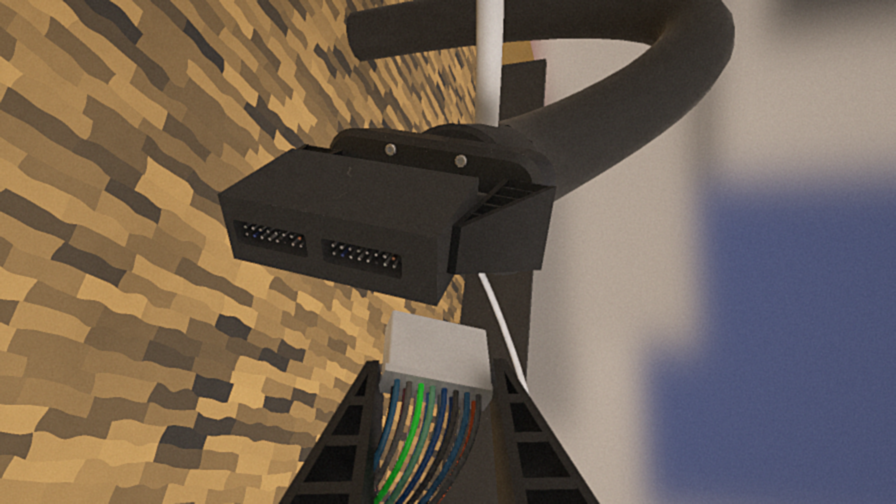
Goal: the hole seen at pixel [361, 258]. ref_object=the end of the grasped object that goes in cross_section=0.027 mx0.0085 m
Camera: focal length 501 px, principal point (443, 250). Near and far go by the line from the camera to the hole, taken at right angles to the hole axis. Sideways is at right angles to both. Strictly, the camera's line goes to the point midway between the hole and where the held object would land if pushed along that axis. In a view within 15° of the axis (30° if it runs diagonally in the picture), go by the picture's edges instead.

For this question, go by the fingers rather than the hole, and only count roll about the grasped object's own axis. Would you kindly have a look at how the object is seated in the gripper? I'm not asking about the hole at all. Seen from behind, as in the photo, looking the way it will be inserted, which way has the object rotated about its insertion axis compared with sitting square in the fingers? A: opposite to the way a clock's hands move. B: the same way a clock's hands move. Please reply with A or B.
B
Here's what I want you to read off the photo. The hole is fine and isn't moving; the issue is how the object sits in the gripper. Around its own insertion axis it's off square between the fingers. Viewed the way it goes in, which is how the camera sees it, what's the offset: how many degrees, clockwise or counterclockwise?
19 degrees clockwise
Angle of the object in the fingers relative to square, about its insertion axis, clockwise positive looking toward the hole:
+19°
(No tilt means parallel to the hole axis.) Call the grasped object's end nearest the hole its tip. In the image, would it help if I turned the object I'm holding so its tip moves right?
Yes
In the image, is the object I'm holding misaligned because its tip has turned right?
No
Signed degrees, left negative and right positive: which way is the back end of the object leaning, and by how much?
+21°
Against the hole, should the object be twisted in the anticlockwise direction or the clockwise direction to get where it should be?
anticlockwise
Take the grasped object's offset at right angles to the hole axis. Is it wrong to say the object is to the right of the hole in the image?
No
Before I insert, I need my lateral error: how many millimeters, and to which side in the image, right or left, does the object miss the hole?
30.0 mm, right
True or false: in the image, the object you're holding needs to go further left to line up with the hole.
True
